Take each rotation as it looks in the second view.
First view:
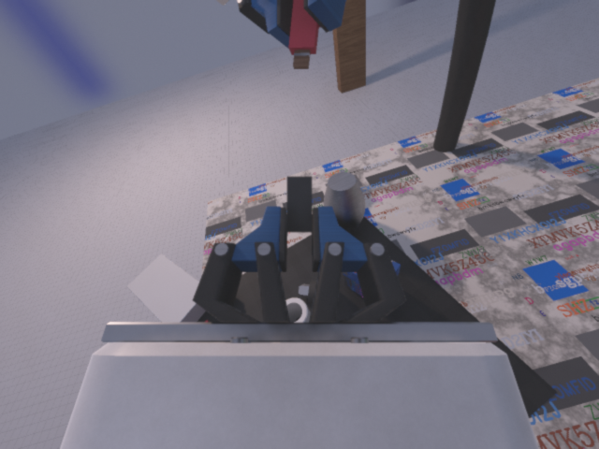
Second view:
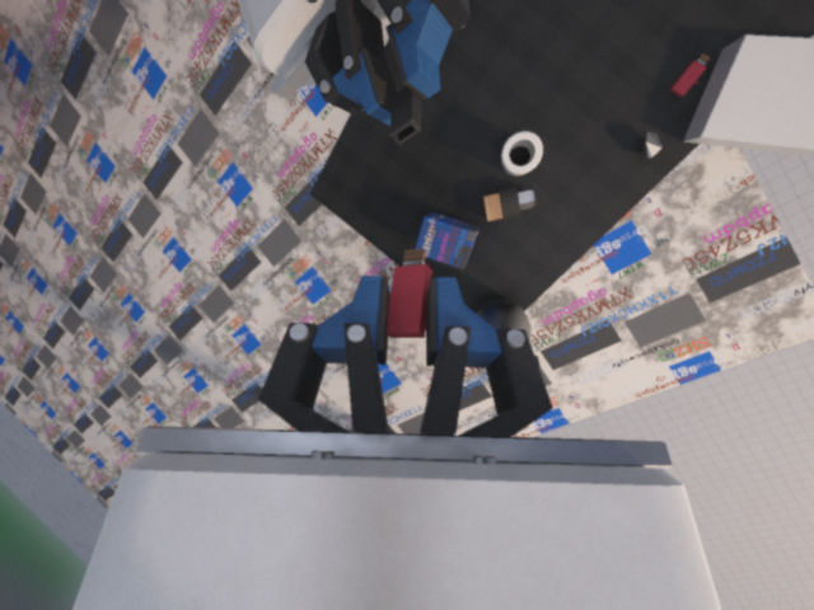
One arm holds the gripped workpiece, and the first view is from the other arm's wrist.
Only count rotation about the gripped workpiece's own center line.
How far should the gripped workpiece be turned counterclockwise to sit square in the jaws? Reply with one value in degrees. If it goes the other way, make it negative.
-25
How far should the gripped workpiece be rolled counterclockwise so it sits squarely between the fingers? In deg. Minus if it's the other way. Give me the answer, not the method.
-25
